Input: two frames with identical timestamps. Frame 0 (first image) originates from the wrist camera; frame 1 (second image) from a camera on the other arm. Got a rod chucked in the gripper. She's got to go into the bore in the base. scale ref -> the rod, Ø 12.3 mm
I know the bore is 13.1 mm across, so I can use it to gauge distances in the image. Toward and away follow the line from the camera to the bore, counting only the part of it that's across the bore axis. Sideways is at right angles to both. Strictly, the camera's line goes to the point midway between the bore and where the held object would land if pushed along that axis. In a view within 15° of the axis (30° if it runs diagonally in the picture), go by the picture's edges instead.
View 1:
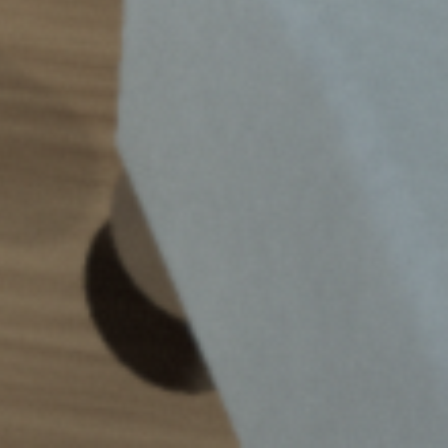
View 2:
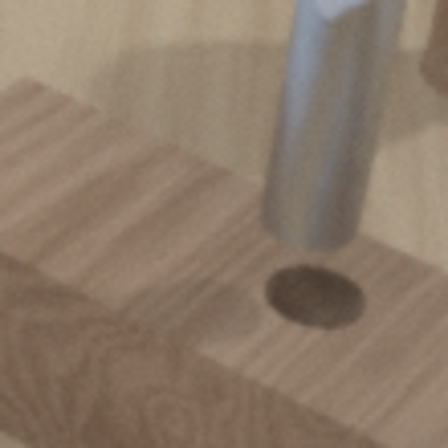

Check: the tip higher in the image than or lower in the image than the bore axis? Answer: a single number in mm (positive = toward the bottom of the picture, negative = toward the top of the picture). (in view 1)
-3
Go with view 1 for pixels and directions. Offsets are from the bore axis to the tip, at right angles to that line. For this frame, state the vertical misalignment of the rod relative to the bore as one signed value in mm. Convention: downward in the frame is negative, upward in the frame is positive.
+3 mm
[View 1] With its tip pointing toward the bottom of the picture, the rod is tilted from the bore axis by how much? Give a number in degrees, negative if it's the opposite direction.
2
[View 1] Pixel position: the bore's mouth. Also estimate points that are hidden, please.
(173, 293)
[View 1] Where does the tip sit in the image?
(199, 229)
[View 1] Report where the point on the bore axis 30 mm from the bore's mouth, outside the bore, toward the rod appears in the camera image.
(319, 219)
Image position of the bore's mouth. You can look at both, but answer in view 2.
(315, 296)
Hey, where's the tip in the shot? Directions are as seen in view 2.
(309, 221)
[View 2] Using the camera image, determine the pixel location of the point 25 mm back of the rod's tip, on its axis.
(345, 30)
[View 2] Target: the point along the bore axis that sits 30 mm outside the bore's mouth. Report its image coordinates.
(365, 81)
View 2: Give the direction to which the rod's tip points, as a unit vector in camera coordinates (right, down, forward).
[-0.09, 0.70, 0.70]
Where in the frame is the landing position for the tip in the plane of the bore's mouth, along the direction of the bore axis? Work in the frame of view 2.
(293, 291)
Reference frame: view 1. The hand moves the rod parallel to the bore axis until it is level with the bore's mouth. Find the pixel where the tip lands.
(158, 253)
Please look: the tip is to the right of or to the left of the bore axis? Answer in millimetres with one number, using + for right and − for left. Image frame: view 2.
-3
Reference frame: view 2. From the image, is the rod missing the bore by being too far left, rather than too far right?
Yes
